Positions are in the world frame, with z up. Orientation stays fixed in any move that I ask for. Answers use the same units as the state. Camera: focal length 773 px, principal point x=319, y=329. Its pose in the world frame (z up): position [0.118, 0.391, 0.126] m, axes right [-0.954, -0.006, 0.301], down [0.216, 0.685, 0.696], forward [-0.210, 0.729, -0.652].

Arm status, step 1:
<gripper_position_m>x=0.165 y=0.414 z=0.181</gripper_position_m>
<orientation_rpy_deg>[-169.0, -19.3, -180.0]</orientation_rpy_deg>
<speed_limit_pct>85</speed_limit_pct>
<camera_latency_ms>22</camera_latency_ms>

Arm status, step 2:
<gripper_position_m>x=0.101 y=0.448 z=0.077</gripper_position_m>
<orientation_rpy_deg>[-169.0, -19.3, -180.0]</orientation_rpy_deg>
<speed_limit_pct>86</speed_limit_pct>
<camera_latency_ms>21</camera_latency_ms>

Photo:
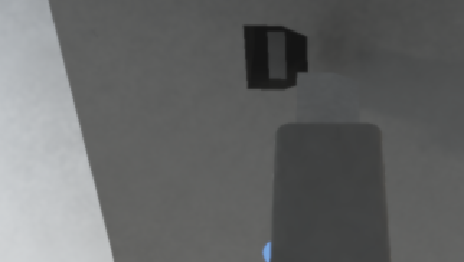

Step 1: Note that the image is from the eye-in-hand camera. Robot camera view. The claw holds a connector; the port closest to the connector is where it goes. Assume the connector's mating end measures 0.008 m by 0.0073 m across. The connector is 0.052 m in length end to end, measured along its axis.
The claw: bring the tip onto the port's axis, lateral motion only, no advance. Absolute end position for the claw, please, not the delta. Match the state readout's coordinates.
x=0.107 y=0.446 z=0.075
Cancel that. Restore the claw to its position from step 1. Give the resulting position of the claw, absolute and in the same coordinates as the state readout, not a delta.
x=0.165 y=0.414 z=0.181
